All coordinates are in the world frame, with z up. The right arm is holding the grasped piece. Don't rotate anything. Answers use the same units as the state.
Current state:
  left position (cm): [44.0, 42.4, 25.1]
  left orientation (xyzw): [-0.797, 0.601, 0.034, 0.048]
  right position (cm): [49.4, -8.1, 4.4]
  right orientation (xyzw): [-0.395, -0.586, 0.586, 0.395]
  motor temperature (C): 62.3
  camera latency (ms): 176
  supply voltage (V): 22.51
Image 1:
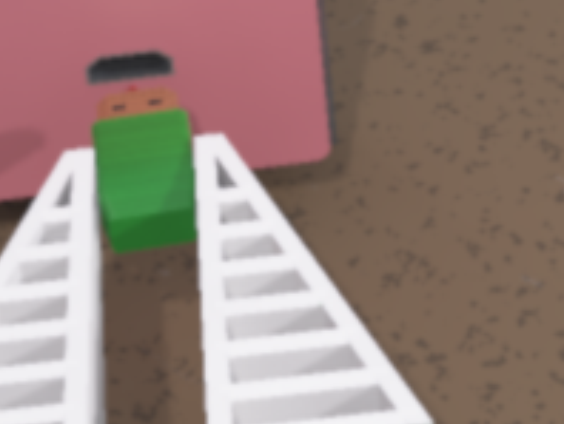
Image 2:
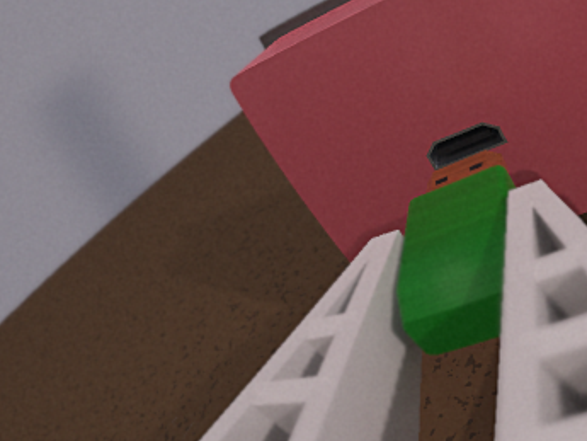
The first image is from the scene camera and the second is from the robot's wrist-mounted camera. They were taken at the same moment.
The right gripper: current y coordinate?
-8.1
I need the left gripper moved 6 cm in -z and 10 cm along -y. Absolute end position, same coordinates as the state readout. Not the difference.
[44.0, 32.4, 19.1]
